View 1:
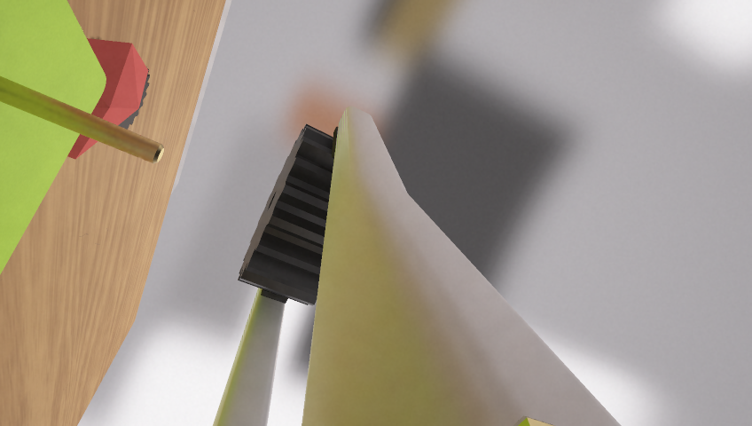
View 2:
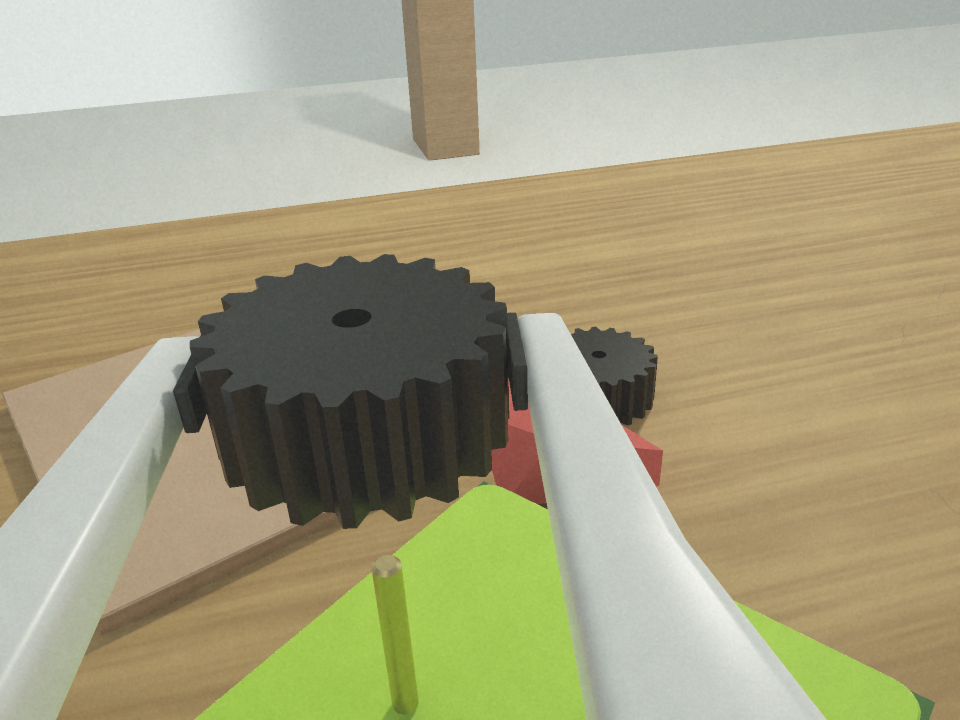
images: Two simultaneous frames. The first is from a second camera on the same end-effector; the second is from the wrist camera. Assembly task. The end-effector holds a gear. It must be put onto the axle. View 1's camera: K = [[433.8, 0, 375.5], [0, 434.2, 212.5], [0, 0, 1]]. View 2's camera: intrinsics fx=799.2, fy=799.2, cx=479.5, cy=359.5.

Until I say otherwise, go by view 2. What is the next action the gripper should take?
It's lined up and straight, so slide it straight on.
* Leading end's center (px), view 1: (271, 200)
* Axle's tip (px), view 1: (160, 155)
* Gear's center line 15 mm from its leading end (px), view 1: (323, 222)
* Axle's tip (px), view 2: (386, 563)
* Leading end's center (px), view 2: (366, 428)
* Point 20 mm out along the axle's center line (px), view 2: (373, 472)
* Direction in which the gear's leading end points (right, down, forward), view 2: [0.04, 0.85, 0.52]
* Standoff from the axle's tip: 29 mm
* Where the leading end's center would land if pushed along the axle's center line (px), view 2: (385, 563)
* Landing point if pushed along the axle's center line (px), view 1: (160, 154)
